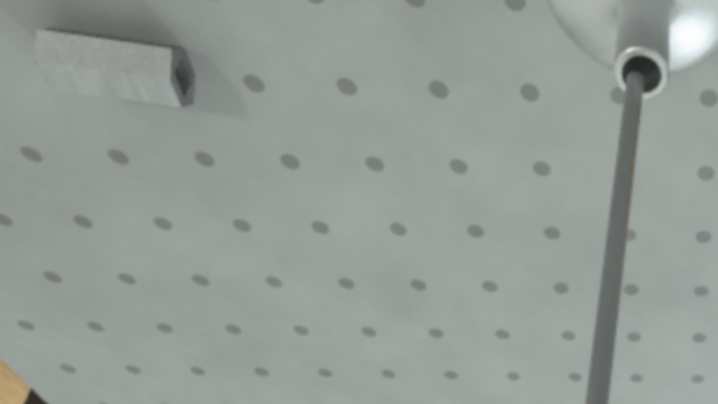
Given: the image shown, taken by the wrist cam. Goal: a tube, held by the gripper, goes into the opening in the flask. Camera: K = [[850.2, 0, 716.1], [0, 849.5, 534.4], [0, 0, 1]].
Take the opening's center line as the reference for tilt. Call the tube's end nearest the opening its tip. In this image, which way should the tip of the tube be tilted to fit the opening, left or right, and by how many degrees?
Left, 3 degrees
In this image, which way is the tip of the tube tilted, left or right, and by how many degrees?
Right, 3 degrees
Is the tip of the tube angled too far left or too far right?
Too far right
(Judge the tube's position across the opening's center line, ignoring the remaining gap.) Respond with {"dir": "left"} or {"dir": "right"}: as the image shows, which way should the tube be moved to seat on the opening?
{"dir": "right"}
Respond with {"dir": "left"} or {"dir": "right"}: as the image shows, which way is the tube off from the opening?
{"dir": "left"}
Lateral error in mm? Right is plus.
-1.4 mm
